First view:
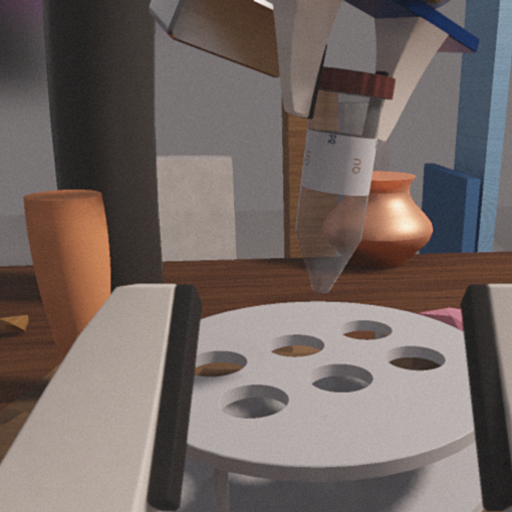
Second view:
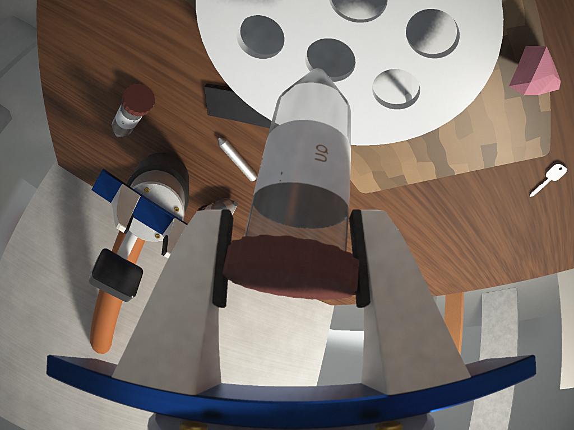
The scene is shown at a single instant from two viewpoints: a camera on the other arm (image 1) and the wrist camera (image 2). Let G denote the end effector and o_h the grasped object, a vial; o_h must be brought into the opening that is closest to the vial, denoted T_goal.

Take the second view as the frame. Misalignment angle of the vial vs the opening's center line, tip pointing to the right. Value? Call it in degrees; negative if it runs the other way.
-7
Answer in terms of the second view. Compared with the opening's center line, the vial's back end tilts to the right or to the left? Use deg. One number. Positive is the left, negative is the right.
-7
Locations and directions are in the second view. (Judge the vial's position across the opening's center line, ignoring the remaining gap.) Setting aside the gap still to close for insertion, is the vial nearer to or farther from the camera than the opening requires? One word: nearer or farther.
nearer
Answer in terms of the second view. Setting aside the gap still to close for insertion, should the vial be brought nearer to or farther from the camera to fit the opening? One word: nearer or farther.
farther
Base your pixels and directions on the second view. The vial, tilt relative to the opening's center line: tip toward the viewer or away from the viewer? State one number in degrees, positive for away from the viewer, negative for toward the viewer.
-3
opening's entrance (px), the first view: (340, 377)
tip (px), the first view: (320, 290)
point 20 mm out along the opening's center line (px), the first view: (341, 333)
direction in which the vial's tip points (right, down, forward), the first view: [-0.14, 0.94, 0.30]
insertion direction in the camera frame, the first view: [-0.01, 0.95, 0.32]
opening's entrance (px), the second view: (329, 60)
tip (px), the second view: (318, 74)
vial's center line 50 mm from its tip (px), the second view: (305, 170)
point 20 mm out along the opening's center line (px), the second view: (324, 78)
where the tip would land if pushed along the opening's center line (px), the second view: (329, 42)
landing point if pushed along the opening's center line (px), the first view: (320, 370)
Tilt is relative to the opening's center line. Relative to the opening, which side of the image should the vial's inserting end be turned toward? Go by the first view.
Right
